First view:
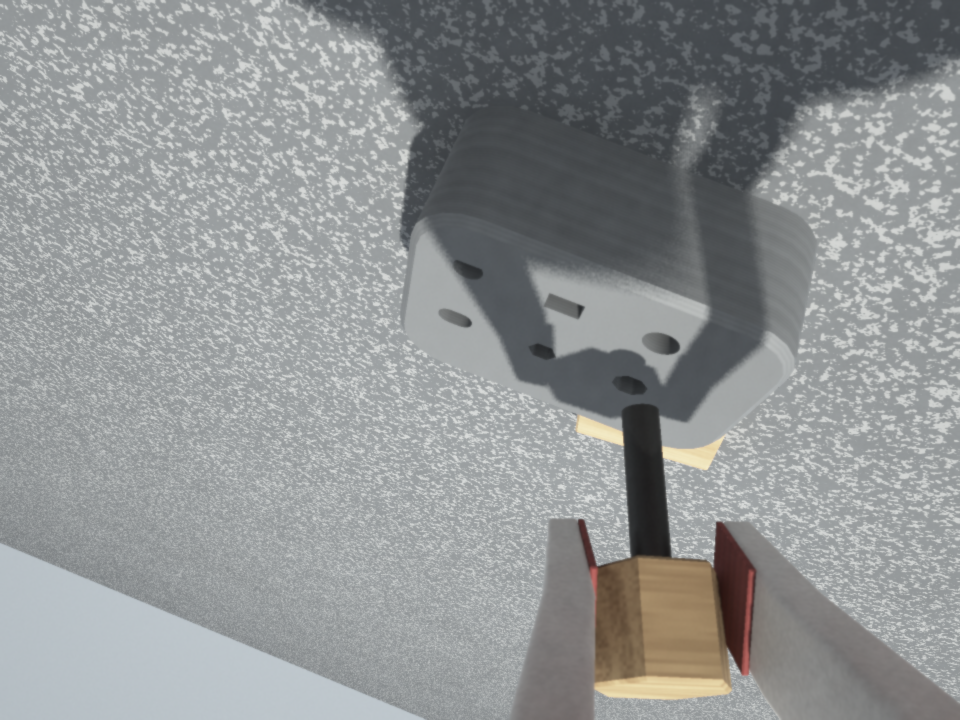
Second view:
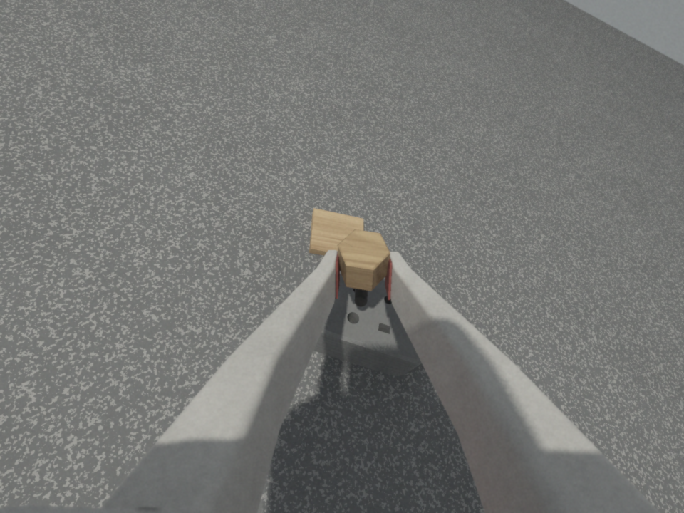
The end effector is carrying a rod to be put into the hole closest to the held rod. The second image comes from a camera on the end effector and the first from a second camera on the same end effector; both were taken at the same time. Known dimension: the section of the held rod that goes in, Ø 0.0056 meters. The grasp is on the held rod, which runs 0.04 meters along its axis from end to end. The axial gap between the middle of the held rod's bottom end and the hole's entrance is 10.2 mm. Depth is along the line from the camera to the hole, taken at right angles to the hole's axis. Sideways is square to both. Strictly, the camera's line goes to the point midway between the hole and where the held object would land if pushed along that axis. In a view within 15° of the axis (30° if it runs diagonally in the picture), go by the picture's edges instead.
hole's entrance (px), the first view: [660, 343]
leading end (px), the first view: [640, 411]
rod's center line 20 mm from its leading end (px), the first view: [649, 541]
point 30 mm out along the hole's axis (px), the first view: [610, 523]
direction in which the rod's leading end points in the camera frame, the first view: [0.02, -0.88, 0.47]
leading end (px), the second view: [360, 301]
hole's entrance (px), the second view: [353, 317]
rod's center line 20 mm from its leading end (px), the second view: [362, 277]
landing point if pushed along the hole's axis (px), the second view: [353, 310]
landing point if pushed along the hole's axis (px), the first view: [655, 356]

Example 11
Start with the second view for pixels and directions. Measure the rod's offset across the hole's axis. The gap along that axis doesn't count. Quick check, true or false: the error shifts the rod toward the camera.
False

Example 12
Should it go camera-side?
Yes.

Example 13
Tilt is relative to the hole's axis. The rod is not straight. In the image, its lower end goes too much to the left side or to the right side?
right

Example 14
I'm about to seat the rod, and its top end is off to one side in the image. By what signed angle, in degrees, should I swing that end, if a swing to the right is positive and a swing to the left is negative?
16°
